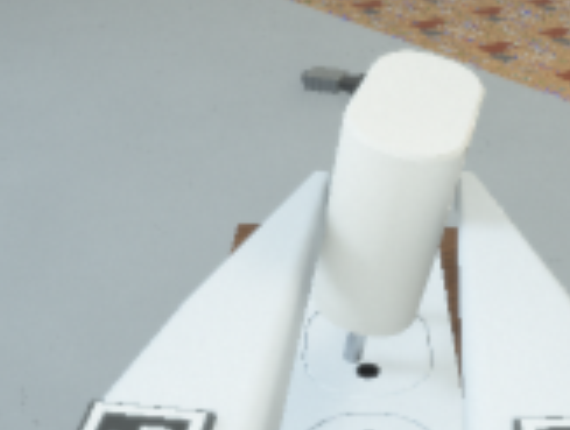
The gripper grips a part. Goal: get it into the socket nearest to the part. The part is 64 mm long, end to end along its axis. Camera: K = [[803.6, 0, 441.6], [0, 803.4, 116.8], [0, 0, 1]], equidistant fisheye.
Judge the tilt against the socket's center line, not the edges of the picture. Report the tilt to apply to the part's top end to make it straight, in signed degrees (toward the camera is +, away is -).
-10°
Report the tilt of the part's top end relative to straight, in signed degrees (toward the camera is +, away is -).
+10°
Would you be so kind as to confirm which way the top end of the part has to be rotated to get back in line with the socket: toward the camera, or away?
Away
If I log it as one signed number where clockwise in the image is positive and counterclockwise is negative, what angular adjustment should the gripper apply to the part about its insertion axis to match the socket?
-15°
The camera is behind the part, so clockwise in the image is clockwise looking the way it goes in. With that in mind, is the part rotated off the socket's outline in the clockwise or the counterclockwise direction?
It's rotated off in the clockwise direction.
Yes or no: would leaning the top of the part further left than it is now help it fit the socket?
yes
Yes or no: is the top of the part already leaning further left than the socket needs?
no
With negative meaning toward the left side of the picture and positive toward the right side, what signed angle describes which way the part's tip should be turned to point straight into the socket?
+9°
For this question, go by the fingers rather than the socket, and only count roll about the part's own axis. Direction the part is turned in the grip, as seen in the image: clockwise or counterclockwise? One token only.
clockwise
